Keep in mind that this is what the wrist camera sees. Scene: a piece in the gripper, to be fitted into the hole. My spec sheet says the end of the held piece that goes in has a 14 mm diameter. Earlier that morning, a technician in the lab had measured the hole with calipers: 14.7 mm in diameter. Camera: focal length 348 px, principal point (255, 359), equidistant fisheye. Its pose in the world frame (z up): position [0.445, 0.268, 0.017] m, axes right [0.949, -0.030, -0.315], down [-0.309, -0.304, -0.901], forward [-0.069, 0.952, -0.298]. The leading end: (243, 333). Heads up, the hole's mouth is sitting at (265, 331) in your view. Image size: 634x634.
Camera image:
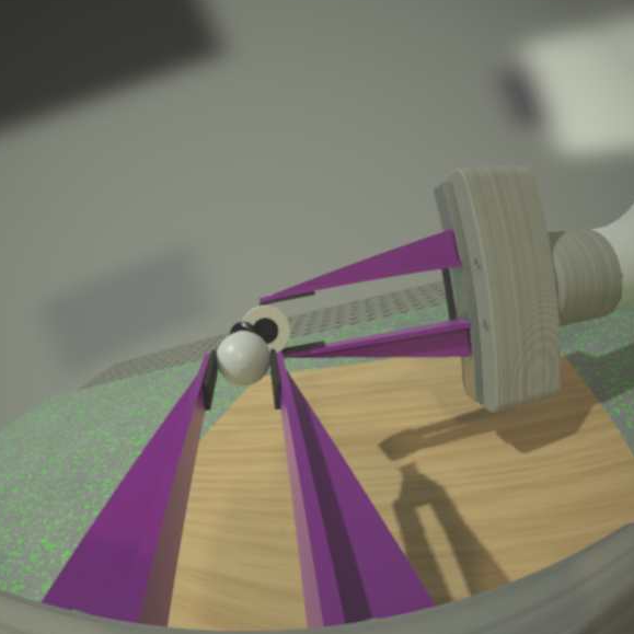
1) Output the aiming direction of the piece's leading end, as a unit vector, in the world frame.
[0.04, 0.99, 0.15]

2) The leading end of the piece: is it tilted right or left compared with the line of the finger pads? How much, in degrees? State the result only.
2° left

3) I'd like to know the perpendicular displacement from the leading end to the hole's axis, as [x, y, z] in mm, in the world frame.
[10.9, -0.5, -3.5]

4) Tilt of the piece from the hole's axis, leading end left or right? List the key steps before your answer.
Leading end at (243, 333)
30 mm back along its center line: (243, 359)
If it were straight, that would be at (239, 340)
The difference has a component of 4.1 px right
At about 2.34 px/mm, that's 4.1 / 2.34 = 1.8 mm
Its back end leans asin(1.8 / 30) = 3° that way, so its leading end points left
So: left

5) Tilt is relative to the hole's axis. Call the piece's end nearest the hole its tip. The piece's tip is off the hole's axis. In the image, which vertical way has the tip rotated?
Up

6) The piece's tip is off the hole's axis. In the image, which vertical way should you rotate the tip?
Down

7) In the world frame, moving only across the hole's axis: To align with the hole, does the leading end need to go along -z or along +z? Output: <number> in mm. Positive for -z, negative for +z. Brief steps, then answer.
Move right ≈ 11.5 mm, along [0.95, -0.05, -0.31]
Move toward the bottom of the picture ≈ -0.1 mm, along [-0.32, -0.14, -0.94]
z: 11.5 × -0.31 + -0.1 × -0.94 = -3.5 mm
So: 3.5
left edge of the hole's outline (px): (251, 331)
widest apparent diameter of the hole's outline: 27 px
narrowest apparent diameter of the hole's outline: 27 px
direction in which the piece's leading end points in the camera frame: [-0.04, -0.44, 0.89]

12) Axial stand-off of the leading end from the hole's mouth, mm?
Can't tell exactly when looking along the axis: about 0 to 17 mm. A look from the side would help.
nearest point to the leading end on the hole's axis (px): (265, 333)
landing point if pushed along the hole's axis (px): (244, 331)
